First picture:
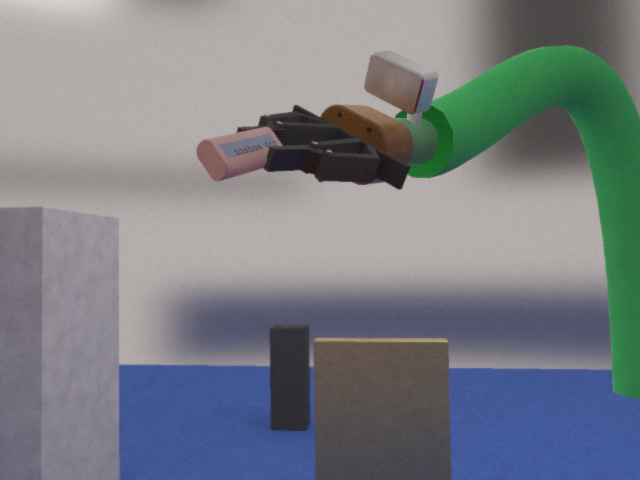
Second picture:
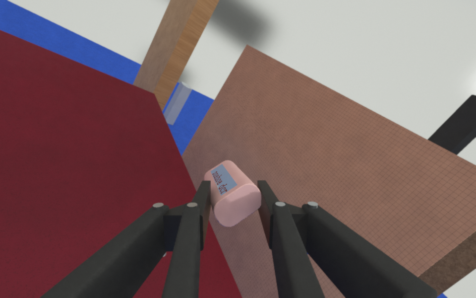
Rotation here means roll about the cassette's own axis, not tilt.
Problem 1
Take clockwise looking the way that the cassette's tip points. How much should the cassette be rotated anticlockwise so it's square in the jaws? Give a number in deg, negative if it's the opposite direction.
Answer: -31
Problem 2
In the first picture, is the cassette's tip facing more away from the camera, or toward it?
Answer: Toward
